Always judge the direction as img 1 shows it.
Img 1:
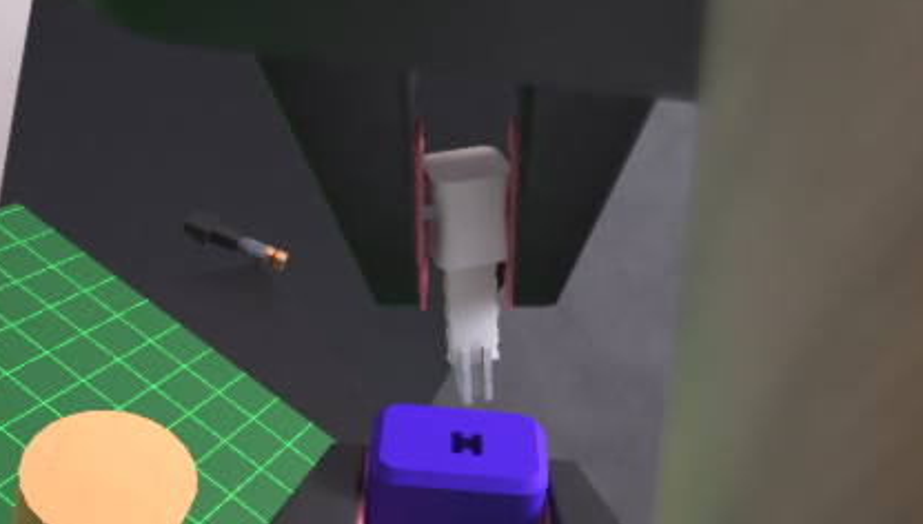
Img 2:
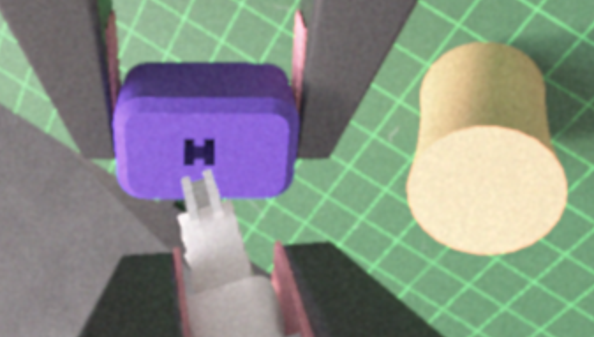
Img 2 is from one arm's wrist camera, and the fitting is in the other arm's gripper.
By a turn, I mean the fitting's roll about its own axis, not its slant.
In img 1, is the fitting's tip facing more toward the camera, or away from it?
away
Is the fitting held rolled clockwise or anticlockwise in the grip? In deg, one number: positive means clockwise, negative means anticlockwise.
-16
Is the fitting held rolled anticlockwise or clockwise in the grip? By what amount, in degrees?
anticlockwise, 16°
